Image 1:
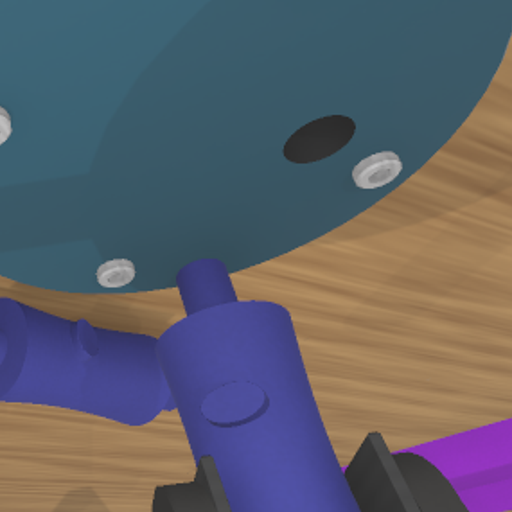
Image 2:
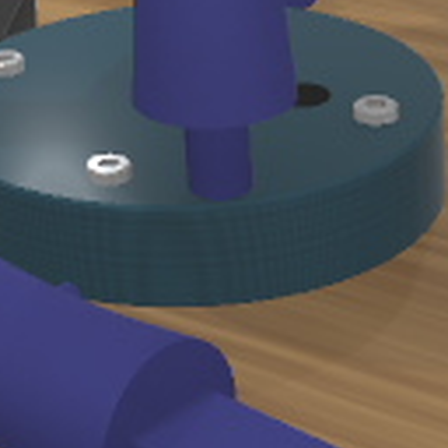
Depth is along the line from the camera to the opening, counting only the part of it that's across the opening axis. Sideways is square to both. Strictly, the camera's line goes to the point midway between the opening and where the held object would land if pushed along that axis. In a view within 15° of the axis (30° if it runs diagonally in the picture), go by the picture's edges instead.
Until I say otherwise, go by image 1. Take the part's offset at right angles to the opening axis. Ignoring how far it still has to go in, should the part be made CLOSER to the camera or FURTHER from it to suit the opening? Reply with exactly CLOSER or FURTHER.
CLOSER

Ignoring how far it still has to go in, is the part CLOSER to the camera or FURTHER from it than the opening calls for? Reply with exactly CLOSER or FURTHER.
FURTHER

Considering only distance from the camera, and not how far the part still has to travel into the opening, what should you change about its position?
Move it closer to the camera

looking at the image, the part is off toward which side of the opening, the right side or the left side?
the left side

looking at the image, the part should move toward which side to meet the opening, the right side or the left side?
the right side

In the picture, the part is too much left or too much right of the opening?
Too much left
